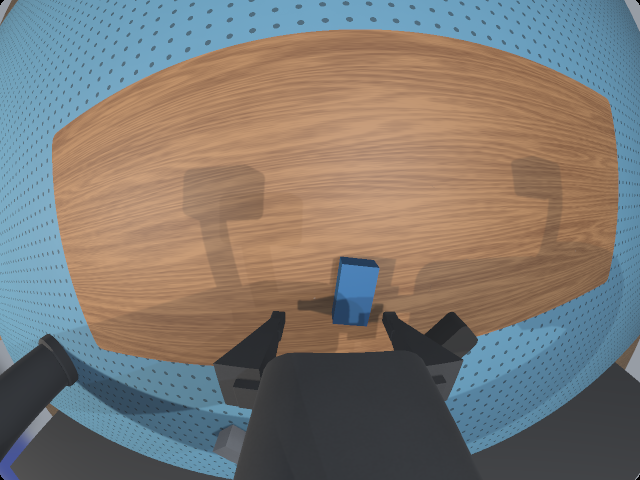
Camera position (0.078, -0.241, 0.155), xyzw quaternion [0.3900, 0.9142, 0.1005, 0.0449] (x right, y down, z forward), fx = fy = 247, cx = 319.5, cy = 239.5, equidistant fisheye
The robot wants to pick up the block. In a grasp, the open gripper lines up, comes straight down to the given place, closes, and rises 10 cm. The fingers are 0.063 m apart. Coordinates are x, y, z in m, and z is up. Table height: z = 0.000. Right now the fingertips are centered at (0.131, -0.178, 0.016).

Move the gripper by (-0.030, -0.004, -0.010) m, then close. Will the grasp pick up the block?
Yes

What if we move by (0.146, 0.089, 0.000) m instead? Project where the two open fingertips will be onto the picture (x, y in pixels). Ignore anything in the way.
(263, 444) and (323, 448)

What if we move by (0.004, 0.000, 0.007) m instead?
(280, 325) and (379, 325)

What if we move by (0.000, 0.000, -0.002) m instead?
(285, 315) and (381, 315)

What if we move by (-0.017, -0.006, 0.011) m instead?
(294, 302) and (400, 301)

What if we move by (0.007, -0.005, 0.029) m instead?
(264, 343) and (378, 344)
